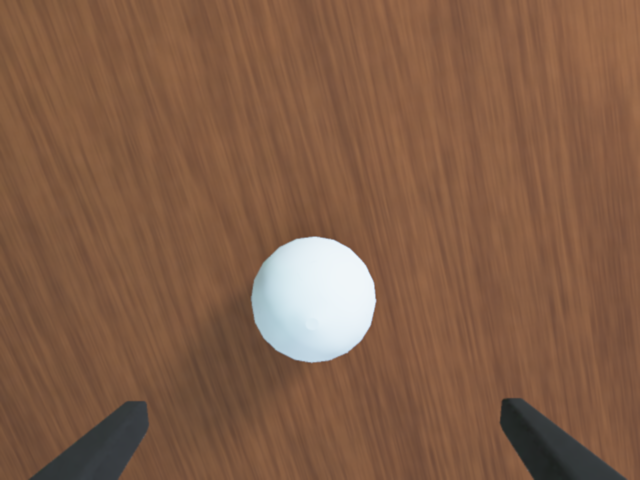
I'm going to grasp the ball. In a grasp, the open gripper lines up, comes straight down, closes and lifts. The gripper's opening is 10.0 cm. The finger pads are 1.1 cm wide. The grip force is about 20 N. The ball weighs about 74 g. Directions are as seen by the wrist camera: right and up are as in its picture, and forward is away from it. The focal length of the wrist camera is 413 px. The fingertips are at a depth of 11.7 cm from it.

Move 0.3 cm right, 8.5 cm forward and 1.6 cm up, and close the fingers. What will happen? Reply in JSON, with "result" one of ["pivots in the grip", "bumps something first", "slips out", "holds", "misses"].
{"result": "holds"}

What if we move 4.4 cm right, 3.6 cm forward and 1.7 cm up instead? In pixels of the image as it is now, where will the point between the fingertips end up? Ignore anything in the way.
(442, 325)

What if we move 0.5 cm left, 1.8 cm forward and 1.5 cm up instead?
(307, 342)

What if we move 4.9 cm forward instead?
(323, 362)

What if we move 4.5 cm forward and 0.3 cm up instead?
(322, 356)

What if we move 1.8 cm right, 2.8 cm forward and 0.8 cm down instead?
(374, 402)

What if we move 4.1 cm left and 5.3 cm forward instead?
(223, 359)

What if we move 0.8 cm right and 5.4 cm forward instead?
(343, 358)

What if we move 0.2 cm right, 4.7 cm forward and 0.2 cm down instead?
(326, 367)
